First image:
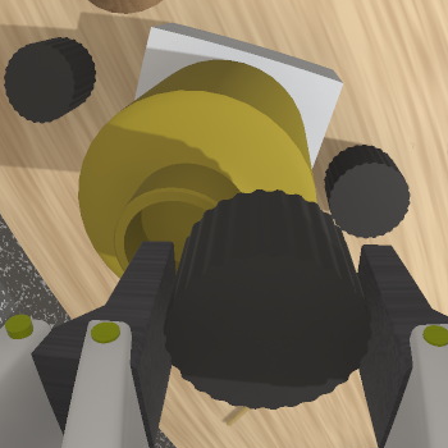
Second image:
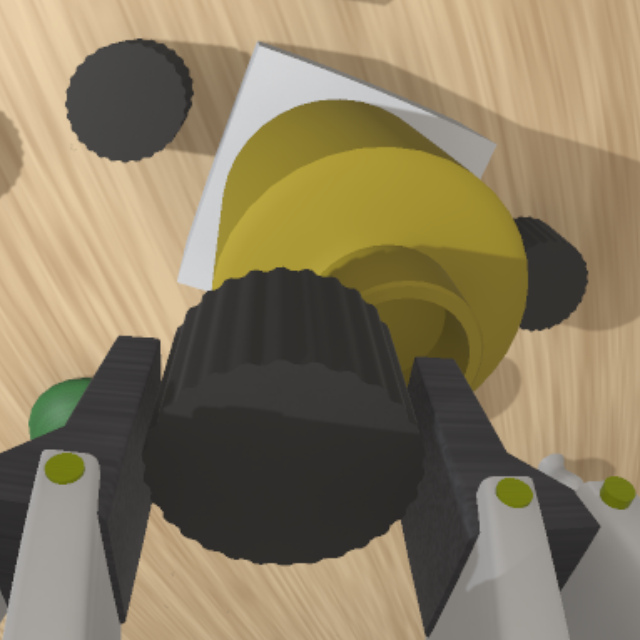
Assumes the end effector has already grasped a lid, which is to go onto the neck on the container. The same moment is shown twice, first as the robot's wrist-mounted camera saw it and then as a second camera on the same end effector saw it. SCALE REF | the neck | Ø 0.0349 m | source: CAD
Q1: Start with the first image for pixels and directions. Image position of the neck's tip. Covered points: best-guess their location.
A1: (177, 251)

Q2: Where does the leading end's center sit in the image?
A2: (265, 266)

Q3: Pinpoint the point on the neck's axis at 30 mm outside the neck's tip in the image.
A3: (148, 328)

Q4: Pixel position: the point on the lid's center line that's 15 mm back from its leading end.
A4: (266, 304)

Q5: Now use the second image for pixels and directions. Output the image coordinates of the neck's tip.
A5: (398, 364)

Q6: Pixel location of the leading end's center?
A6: (282, 370)

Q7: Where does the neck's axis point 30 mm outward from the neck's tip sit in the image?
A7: (440, 473)

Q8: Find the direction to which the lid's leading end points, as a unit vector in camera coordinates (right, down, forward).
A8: [-0.01, -0.50, 0.86]

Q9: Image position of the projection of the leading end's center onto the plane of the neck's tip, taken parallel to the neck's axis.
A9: (281, 358)

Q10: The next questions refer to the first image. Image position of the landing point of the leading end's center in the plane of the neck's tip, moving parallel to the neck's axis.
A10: (266, 257)

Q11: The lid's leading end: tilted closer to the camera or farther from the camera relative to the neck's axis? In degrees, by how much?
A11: 1° farther

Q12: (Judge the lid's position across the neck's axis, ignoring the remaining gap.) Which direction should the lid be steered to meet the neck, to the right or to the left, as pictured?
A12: It should be steered to the left.

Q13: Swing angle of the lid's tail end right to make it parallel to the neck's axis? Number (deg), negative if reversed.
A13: -3

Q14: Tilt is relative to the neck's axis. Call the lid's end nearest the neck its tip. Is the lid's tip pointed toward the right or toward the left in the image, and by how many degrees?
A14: Toward the left, 3°
